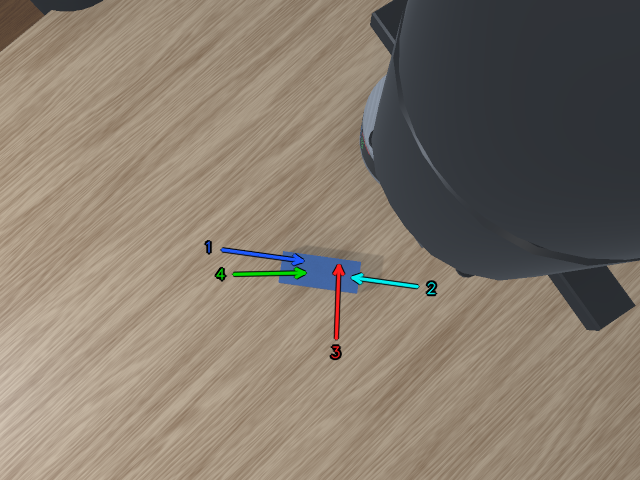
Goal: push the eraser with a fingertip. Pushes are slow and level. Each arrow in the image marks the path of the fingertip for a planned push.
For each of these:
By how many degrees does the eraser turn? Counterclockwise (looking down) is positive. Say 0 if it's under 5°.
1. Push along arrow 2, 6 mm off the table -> 0
